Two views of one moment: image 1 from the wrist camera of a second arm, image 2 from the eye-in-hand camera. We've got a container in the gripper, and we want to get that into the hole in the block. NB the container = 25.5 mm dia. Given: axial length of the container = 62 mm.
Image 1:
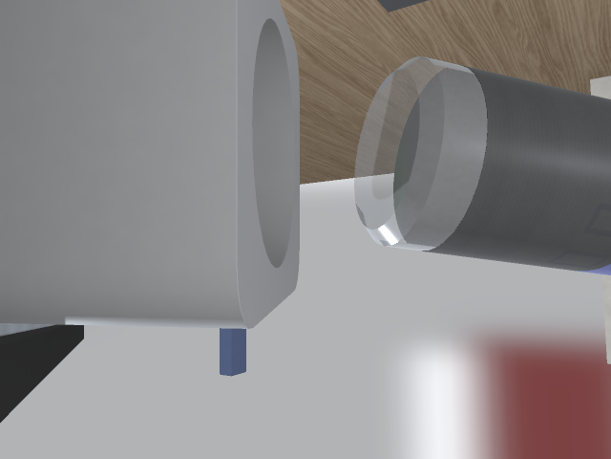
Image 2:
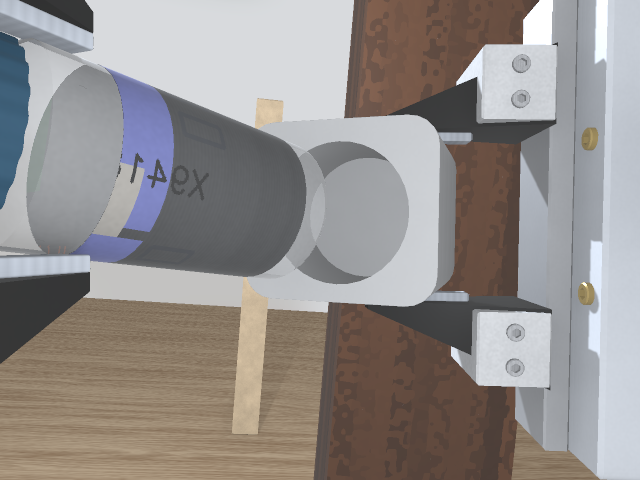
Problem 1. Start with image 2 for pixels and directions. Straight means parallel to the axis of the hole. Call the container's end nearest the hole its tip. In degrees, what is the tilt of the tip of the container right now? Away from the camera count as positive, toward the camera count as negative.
-21.0°
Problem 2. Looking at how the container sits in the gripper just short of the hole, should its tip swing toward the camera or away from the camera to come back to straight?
Its tip should swing 21.0° away from the camera.
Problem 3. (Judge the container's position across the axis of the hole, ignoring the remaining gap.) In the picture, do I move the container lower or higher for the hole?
Move it higher in the picture.
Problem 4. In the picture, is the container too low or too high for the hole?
It's too low in the picture.
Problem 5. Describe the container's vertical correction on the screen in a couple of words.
Move it up
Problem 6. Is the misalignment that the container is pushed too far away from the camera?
Yes
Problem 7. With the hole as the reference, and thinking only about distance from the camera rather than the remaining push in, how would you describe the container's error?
Further from the camera than the target
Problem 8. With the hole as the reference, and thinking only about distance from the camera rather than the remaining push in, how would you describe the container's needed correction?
Closer to the camera
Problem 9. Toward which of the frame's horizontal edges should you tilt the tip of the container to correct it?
Toward the top edge
